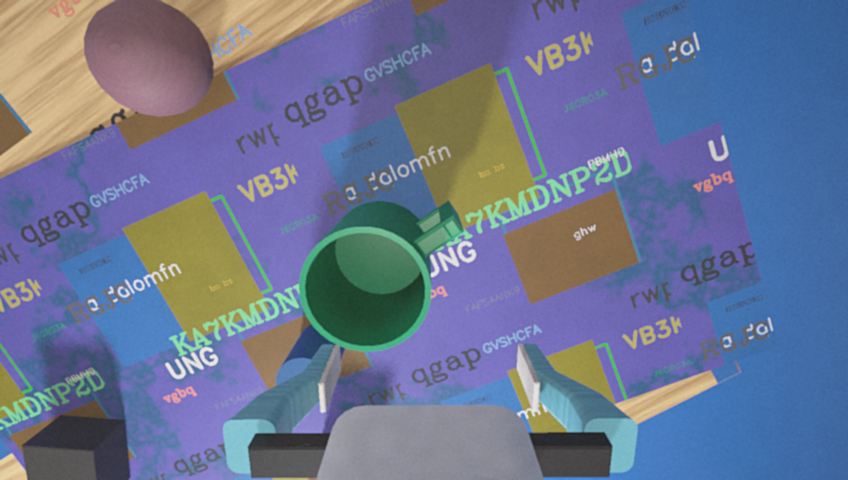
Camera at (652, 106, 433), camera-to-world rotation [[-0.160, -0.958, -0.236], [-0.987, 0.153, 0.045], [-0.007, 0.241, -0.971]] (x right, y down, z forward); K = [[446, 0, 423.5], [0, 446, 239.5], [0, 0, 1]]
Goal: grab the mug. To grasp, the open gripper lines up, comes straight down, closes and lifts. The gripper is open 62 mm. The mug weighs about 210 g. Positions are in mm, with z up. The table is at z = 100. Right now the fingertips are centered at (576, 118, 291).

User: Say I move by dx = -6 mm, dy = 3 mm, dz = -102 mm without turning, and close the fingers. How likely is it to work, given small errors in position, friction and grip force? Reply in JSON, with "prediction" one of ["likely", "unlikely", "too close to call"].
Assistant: {"prediction": "too close to call"}

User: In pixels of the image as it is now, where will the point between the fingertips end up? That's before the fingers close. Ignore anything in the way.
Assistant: (424, 279)

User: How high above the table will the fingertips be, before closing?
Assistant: 89 mm

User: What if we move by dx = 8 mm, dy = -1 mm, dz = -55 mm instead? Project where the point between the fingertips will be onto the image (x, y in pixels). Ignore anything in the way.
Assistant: (426, 281)

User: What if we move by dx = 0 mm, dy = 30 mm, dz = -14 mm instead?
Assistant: (351, 349)

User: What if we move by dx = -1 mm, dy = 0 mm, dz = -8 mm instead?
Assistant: (429, 347)
